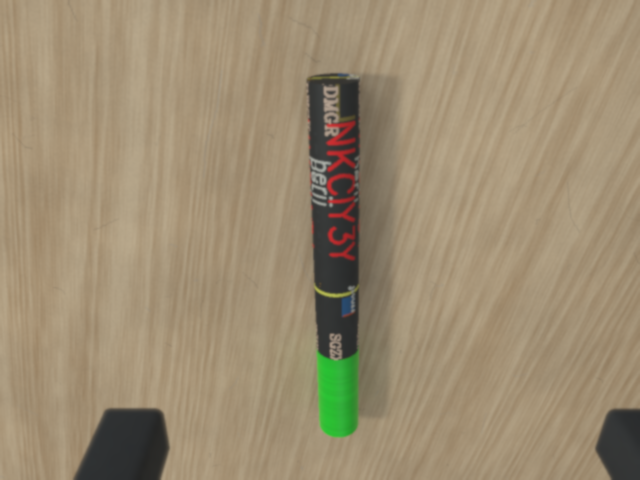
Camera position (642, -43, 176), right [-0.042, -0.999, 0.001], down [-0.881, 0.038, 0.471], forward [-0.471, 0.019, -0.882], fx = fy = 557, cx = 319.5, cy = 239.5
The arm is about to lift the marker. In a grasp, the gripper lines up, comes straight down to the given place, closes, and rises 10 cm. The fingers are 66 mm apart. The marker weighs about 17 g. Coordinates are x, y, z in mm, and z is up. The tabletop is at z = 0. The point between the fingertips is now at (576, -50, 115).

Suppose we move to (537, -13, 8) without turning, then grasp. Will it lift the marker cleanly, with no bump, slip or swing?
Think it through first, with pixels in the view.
Open fingertips: (154, 280) and (339, 280)
Their height above the table: 8 mm
Way in: a finger hits the marker at (341, 300).
Answer: No

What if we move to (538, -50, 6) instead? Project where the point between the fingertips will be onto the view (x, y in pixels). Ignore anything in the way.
(351, 271)

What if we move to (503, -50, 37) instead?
(357, 408)
